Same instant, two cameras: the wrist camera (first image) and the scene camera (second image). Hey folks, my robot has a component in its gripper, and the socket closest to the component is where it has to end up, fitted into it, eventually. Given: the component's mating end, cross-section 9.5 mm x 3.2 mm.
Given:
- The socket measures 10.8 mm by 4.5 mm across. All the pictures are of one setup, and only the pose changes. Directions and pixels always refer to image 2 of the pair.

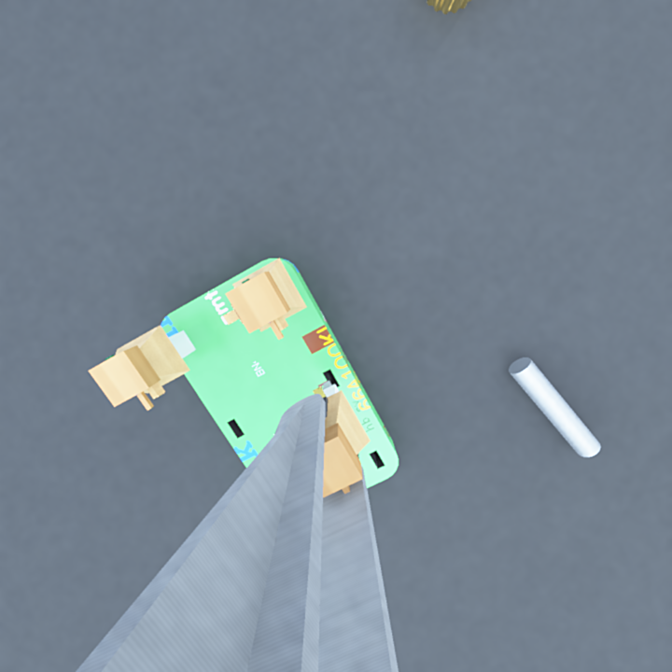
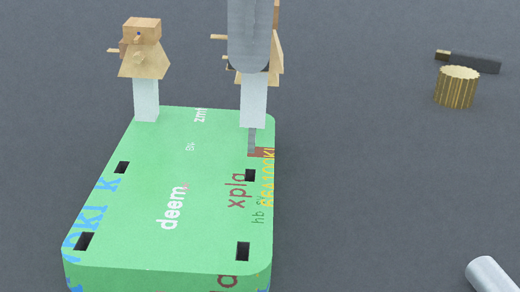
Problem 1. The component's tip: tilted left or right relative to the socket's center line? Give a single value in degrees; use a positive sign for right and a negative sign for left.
0.0

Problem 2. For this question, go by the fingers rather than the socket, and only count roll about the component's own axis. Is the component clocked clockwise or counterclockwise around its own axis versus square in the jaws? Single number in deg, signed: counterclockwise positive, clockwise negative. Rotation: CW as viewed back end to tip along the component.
0.0

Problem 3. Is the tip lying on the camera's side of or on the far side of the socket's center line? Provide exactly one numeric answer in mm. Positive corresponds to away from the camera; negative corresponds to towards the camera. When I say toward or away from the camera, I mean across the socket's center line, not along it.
0.0

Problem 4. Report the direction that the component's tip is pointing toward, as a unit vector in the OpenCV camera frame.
[-0.05, 0.87, 0.48]

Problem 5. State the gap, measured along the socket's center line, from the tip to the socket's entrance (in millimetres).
14.6

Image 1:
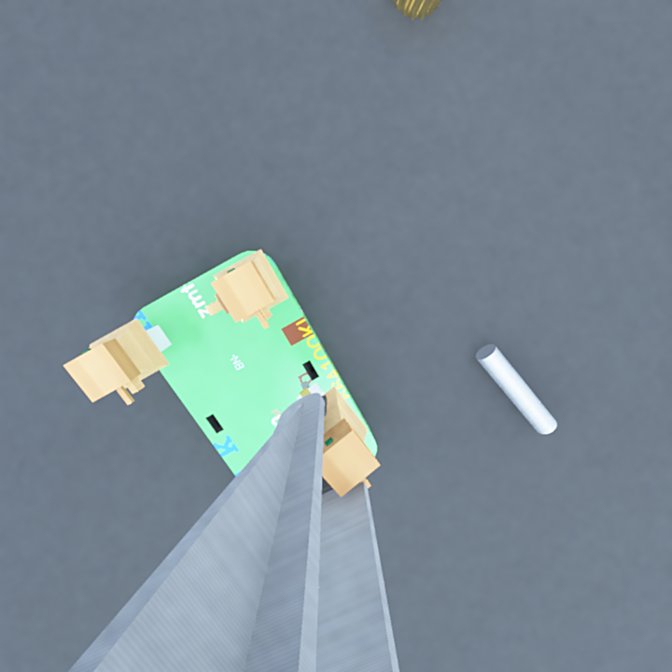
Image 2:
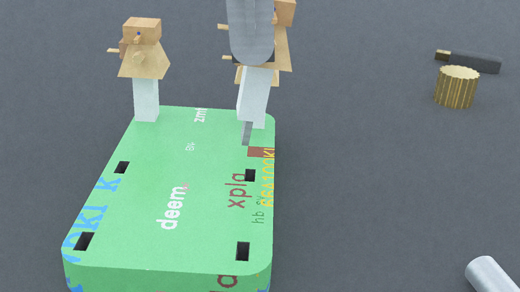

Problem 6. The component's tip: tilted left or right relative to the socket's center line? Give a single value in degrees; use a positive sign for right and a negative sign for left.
-7.2

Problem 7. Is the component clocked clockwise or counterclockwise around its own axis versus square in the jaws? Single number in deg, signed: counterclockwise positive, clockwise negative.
+7.8

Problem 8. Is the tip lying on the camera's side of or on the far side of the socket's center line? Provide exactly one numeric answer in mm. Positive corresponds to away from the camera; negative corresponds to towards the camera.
-1.7

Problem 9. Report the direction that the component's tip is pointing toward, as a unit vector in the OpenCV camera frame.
[-0.18, 0.82, 0.54]

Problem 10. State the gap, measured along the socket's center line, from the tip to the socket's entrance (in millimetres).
19.6
